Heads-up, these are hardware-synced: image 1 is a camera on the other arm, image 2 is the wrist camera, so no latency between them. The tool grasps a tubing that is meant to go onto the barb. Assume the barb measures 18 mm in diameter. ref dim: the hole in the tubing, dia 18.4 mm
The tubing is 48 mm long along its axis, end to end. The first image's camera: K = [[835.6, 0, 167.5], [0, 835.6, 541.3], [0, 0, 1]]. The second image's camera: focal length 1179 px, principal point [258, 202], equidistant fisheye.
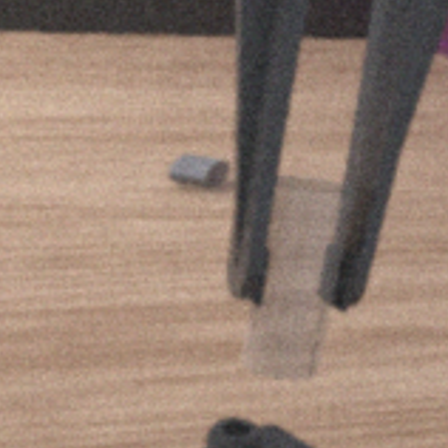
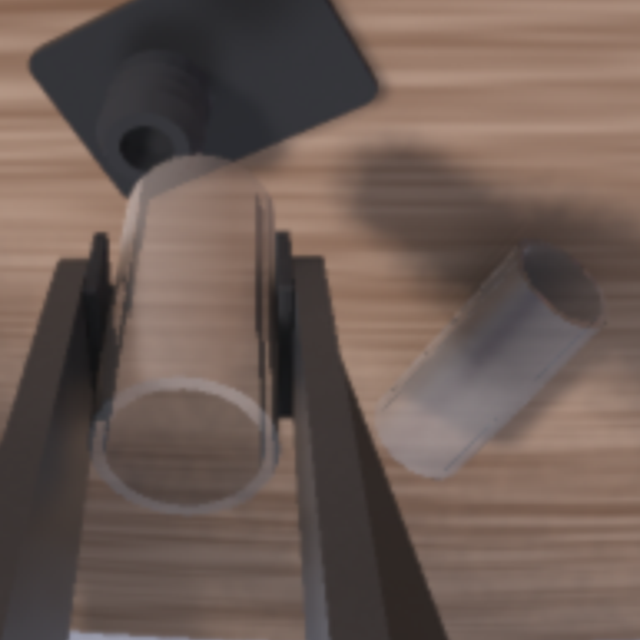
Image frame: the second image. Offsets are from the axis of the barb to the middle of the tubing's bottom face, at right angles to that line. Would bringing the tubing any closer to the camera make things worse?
Yes

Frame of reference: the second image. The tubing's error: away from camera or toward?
Toward the camera.

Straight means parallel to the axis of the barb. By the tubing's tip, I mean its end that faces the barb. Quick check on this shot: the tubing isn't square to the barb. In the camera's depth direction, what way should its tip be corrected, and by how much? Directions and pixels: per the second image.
Toward the camera, 6°

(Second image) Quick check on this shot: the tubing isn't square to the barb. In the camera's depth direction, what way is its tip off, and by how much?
Away from the camera, 6°

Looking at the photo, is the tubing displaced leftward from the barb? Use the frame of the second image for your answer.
No

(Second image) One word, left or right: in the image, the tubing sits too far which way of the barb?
right

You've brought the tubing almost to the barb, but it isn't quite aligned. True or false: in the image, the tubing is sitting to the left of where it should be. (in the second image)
False

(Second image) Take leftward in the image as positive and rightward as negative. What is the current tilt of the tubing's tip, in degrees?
3°

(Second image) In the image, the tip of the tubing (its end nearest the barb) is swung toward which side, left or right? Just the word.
left

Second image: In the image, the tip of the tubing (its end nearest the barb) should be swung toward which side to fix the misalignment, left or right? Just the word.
right
